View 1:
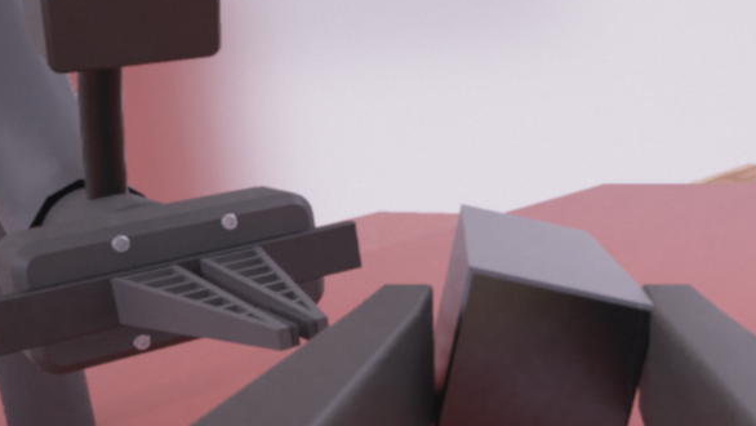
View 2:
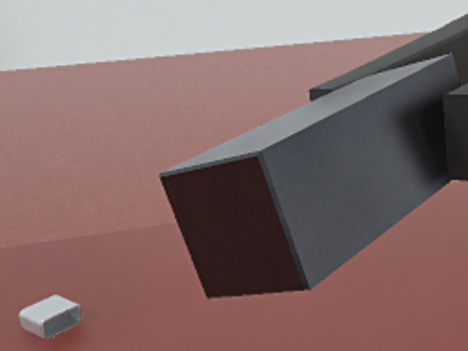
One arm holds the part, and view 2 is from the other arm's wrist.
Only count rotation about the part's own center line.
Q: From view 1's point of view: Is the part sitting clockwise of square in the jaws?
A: yes

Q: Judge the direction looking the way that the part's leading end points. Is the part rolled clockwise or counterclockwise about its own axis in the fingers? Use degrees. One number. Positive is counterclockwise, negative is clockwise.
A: -13

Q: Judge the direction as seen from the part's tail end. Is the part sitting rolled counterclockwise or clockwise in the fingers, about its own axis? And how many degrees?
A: clockwise, 13°

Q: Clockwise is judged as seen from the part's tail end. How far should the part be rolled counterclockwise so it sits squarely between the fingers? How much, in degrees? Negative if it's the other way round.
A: 13
